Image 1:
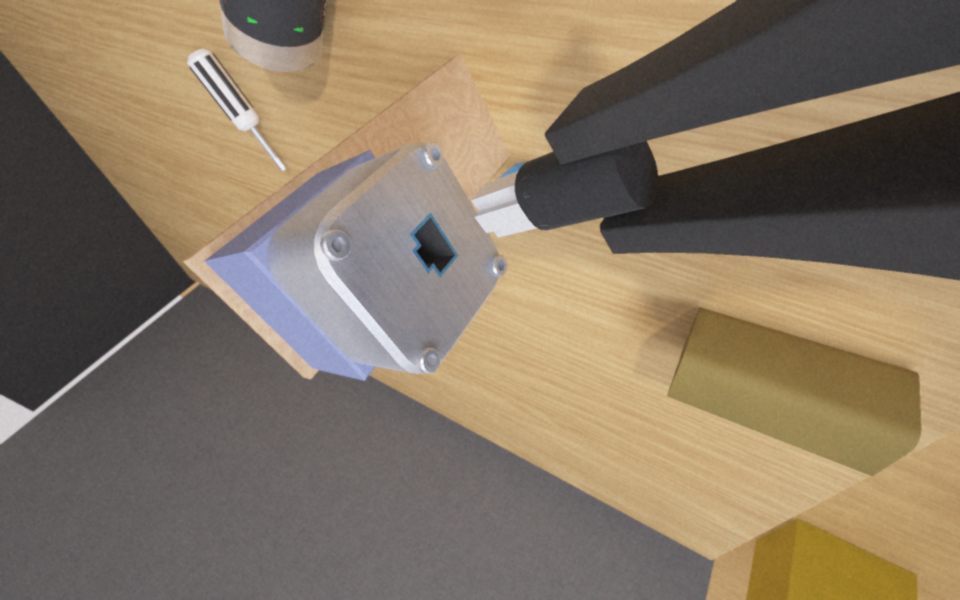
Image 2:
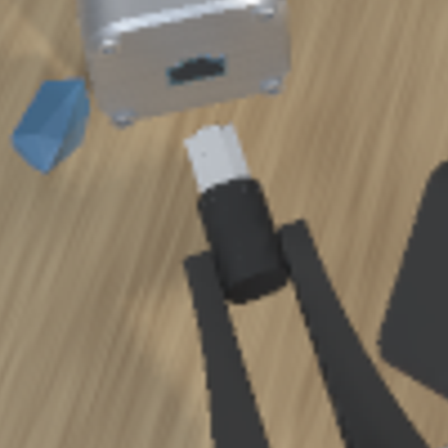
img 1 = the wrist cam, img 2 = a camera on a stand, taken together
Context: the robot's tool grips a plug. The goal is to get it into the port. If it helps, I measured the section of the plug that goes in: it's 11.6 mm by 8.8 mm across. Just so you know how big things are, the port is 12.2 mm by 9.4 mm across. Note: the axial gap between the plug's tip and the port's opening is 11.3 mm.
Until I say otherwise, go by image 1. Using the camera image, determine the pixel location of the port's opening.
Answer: [435, 245]
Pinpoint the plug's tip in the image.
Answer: [490, 211]
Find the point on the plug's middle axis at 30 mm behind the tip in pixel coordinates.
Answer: [595, 178]
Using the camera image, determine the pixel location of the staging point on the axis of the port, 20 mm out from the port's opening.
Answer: [495, 237]
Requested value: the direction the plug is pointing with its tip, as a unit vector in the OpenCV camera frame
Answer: [-0.64, 0.06, 0.76]
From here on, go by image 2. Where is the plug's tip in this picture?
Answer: [209, 137]
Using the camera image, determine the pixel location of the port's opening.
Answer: [196, 71]
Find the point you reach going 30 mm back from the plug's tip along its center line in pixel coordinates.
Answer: [246, 251]
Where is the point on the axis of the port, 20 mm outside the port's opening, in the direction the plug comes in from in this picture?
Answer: [212, 148]
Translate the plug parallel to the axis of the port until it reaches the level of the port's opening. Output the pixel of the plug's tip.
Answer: [201, 94]
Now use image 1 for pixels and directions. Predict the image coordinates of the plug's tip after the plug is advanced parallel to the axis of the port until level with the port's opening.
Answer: [459, 217]
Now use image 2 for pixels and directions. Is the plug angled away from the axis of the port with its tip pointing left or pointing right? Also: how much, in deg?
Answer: Left, 6°
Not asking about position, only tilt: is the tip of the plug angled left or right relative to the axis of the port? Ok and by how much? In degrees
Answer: Left, 6°
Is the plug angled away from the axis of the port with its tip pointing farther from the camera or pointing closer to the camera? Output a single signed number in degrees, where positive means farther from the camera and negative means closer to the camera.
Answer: +2
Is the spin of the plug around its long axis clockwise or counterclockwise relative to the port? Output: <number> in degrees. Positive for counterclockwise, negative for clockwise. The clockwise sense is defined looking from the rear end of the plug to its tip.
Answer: +3
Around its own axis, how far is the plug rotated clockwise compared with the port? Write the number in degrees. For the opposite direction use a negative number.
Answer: -3
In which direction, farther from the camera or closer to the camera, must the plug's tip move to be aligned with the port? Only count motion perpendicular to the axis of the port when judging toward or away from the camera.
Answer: Closer
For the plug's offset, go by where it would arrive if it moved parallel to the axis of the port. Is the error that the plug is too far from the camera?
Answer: Yes
